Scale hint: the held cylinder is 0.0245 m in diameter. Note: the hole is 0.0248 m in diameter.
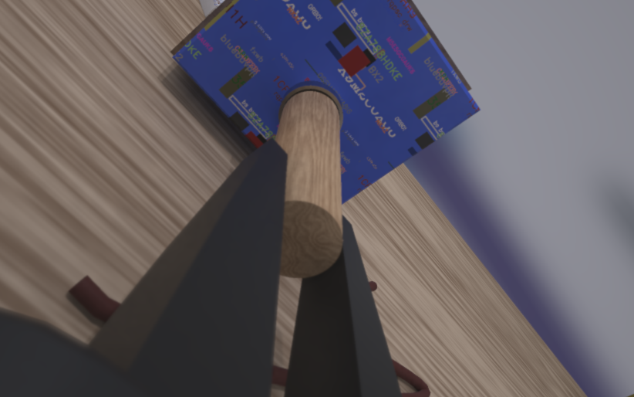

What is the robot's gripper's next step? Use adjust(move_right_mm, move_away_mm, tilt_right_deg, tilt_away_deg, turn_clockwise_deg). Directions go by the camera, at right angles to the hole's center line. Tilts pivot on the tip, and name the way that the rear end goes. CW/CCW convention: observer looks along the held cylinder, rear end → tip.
adjust(0.0, 0.0, 0, 1, 0)
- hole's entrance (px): (310, 117)
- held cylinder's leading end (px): (310, 119)
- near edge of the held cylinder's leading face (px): (313, 91)
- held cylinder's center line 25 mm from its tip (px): (307, 142)
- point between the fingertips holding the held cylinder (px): (299, 190)
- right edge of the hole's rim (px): (339, 120)
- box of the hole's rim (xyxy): [281, 89, 339, 144]
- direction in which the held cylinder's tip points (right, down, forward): [0.03, -0.50, 0.87]
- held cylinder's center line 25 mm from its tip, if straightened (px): (307, 142)
